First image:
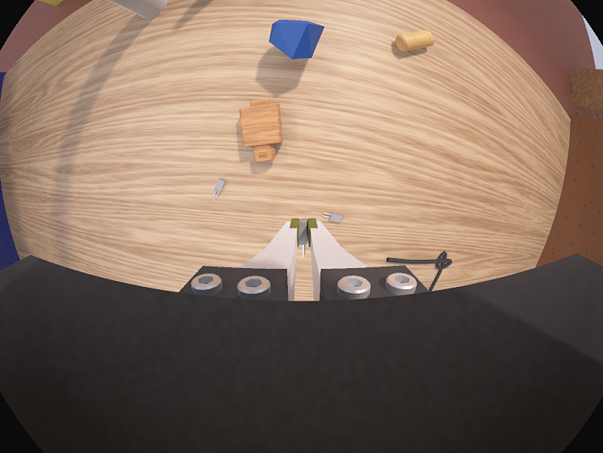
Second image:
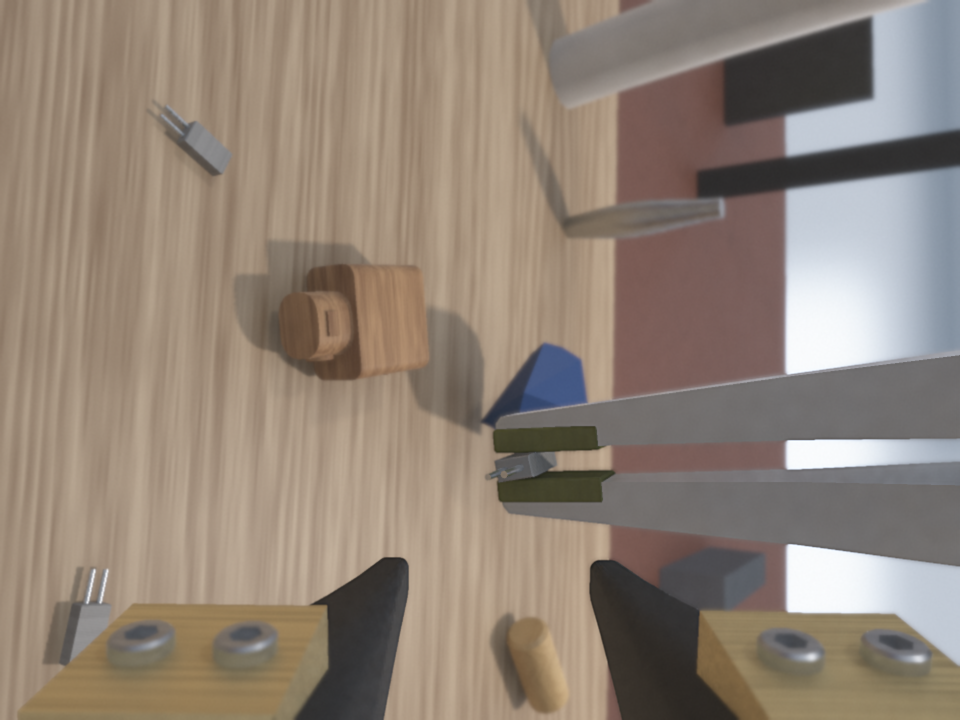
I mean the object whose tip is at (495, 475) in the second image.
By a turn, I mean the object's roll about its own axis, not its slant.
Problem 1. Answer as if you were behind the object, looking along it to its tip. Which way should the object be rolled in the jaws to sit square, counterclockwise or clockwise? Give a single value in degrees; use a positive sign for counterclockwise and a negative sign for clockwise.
+8

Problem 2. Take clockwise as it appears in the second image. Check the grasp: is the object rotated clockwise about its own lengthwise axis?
no

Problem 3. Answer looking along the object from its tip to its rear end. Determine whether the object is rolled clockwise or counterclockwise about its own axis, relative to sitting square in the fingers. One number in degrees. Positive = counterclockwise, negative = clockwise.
+8

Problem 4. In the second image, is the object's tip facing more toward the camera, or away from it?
toward
